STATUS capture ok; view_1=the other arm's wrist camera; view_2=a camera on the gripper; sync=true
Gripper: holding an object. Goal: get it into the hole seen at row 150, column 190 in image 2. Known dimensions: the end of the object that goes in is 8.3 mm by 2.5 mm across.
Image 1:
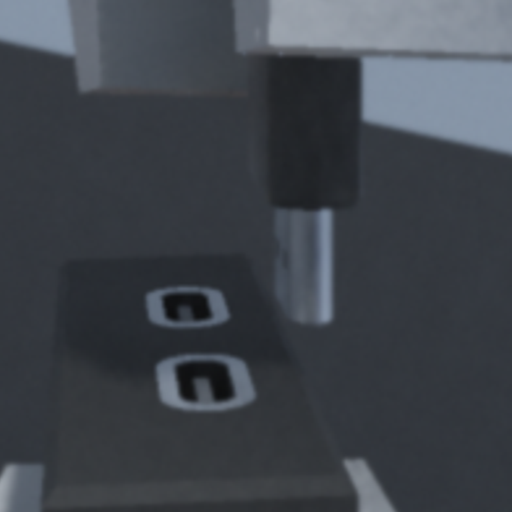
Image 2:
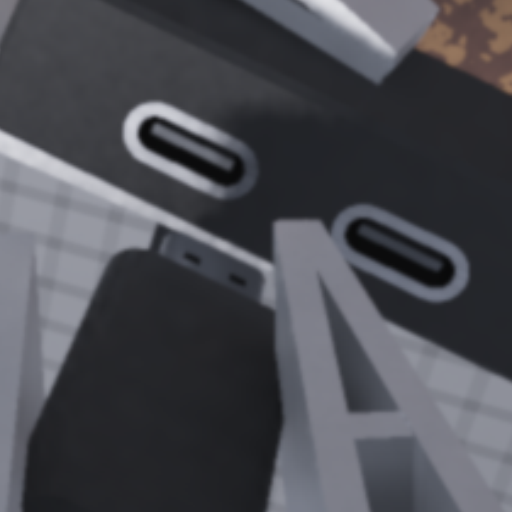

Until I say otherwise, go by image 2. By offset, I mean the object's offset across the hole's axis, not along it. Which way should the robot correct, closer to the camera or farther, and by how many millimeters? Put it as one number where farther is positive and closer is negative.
-6.7 mm
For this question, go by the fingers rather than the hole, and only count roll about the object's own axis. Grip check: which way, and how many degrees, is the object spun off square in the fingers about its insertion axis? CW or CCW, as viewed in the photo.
CW 25°
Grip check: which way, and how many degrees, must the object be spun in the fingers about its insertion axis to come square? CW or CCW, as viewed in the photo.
CCW 25°
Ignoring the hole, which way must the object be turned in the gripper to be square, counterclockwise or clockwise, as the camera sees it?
It must be turned counterclockwise in the gripper.
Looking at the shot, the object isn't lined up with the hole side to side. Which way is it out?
Right
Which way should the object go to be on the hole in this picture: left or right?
left
